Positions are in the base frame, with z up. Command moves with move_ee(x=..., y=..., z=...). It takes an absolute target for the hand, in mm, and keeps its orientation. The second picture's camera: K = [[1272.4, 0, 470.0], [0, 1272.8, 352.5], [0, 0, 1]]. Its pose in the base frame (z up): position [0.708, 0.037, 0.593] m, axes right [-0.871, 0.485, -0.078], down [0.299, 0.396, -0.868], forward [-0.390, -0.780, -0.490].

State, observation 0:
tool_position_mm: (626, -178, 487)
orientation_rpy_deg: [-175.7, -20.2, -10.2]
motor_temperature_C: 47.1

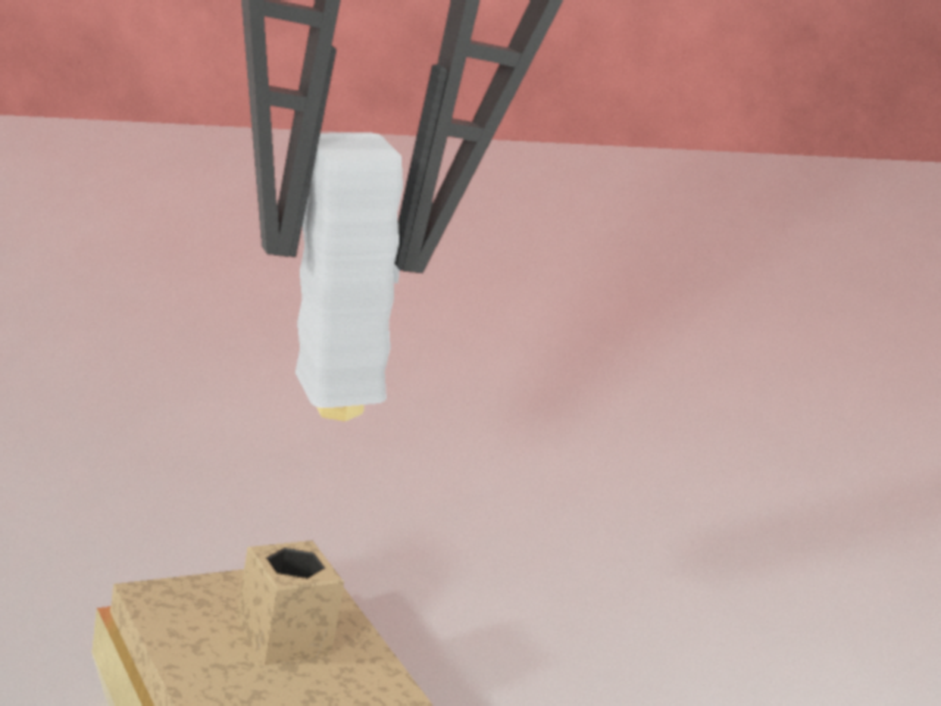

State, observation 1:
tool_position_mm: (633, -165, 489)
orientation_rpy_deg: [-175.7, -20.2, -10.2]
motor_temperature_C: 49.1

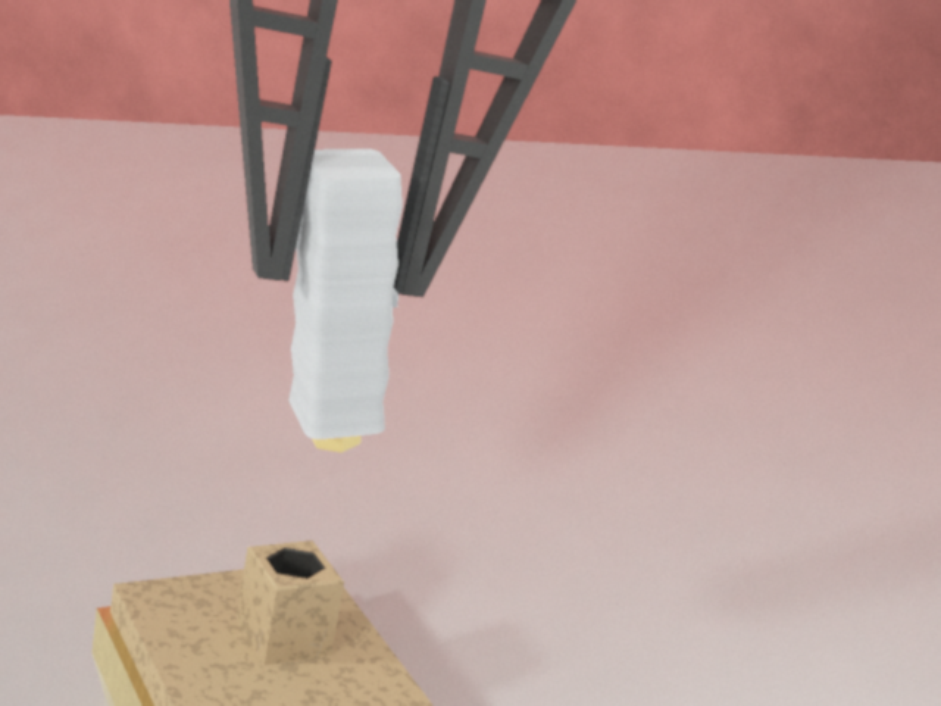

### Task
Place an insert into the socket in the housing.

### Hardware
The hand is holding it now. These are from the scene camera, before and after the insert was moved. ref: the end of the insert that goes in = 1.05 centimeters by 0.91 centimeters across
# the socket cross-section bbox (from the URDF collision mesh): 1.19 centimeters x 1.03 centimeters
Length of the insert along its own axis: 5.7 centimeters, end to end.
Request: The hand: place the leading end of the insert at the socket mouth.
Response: move_ee(x=644, y=-169, z=461)

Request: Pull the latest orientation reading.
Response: [-175.7, -20.2, -10.2]

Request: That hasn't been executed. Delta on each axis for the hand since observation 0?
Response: (7, 13, 2)

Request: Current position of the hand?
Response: (633, -165, 489)
